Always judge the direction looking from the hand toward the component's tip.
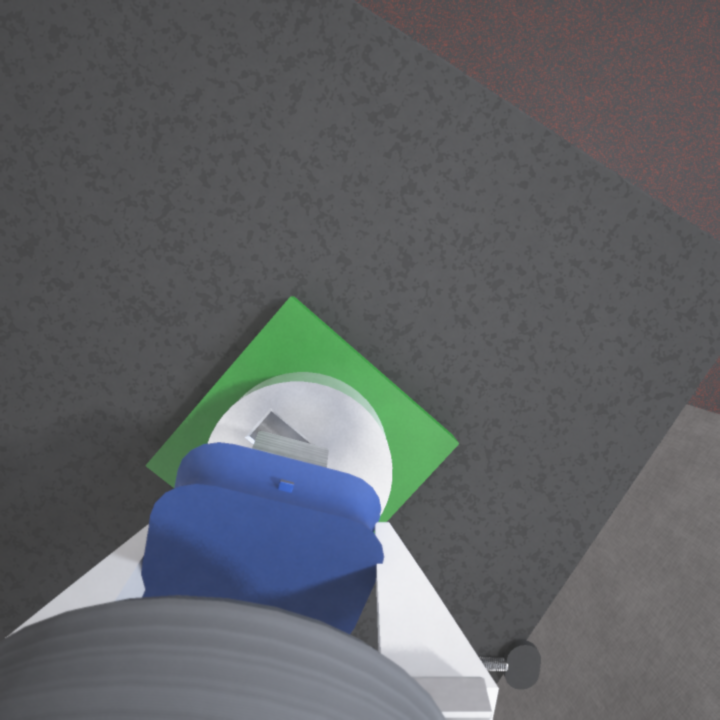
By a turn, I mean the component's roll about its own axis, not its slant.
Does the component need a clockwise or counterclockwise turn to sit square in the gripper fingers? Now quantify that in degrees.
counterclockwise, 18°
